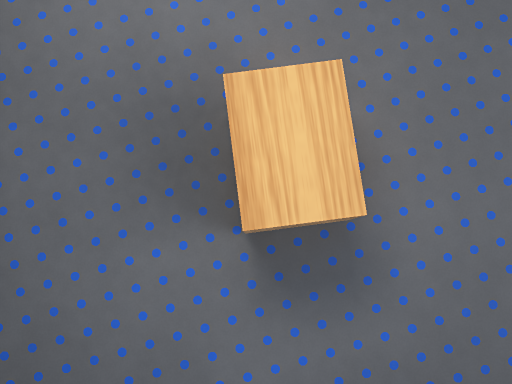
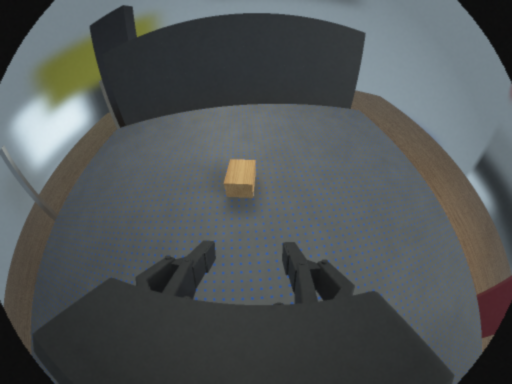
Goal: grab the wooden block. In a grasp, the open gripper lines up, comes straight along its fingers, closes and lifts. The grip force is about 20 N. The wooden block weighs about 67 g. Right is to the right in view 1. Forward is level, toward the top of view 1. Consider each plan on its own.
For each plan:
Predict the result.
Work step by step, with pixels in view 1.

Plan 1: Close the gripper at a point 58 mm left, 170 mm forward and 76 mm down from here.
Open fingertips: [218, 151] and [356, 126]
Their height above the table: 23 mm
Way in: clear.
The fingers overlap it by 27 mm from their tips.
Width at the pads: 50 mm
Once gripped, the pads press on it head-on.
Weight: about 67 g
Center of mass: [290, 152]
The pads can hold that.
Answer: It's held firmly, and lifts cleanly.

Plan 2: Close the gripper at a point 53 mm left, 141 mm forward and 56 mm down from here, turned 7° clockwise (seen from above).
Open fingertips: [223, 207] and [383, 196]
Their height above the table: 43 mm
Way in: clear.
Between the pads: nothing. They close 1 mm to the side of it.
Answer: The fingers miss it, and close on air.

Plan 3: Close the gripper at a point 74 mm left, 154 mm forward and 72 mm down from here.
Open fingertips: [177, 188] and [320, 162]
Their height above the table: 27 mm
Way in: a finger hits the wooden block at [340, 209].
Answer: A finger hits the wooden block on the way in.
